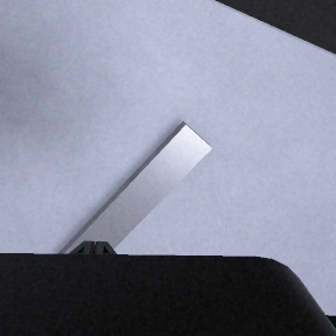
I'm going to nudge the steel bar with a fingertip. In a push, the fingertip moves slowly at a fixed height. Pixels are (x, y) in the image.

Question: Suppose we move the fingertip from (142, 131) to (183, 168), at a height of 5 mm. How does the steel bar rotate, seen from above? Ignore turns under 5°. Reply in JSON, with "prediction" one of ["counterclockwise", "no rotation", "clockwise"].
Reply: {"prediction": "clockwise"}
